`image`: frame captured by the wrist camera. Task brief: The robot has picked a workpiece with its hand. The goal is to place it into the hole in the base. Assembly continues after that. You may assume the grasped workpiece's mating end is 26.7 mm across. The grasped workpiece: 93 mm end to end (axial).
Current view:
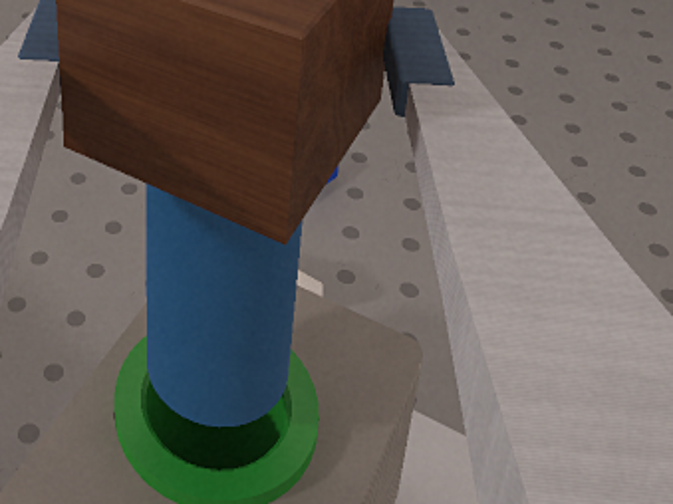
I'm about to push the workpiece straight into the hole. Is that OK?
Yes. It's lined up and straight, so push it straight in.

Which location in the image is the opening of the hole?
(215, 398)

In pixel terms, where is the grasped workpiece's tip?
(217, 368)

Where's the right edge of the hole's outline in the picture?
(286, 405)

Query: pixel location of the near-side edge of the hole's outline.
(212, 465)

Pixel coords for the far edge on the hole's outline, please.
(218, 339)

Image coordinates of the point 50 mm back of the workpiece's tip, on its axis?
(225, 164)

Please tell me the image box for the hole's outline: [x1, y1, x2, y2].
[146, 339, 286, 466]

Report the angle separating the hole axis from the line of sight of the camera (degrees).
37 degrees

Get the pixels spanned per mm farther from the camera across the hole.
4.6

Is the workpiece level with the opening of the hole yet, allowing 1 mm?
No

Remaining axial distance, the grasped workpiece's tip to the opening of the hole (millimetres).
8.5 mm

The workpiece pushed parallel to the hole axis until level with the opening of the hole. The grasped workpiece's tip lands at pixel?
(215, 398)

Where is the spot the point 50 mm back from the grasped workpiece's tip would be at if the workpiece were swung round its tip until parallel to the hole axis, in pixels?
(225, 164)
